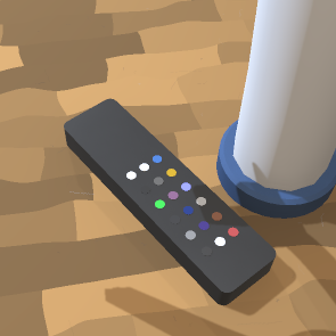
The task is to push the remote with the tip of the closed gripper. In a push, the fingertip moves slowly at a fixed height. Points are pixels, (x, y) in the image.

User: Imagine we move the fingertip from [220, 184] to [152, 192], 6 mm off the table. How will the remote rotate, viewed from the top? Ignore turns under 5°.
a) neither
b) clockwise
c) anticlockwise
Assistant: a
